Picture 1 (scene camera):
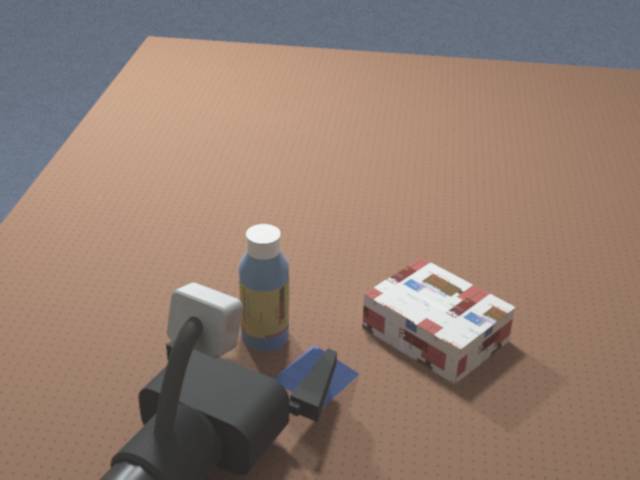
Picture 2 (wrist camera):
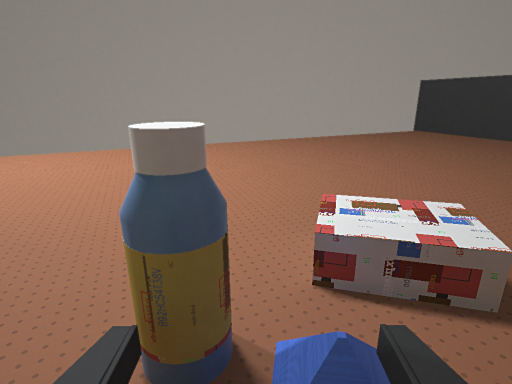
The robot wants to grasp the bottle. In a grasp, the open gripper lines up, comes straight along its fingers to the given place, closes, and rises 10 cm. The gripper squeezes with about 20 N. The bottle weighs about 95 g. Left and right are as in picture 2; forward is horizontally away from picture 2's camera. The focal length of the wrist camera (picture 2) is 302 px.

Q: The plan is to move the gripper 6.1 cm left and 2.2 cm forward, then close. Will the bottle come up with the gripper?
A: No

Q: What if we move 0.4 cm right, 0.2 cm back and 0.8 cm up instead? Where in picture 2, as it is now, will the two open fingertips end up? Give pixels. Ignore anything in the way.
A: [145, 326] and [392, 325]

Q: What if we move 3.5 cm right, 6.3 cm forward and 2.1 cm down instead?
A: [242, 285] and [391, 284]

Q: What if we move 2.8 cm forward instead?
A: [162, 292] and [354, 291]

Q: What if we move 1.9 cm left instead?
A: [88, 339] and [326, 338]

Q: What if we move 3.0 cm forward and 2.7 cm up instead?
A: [157, 237] and [358, 236]

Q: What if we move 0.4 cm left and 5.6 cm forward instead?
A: [170, 260] and [331, 260]
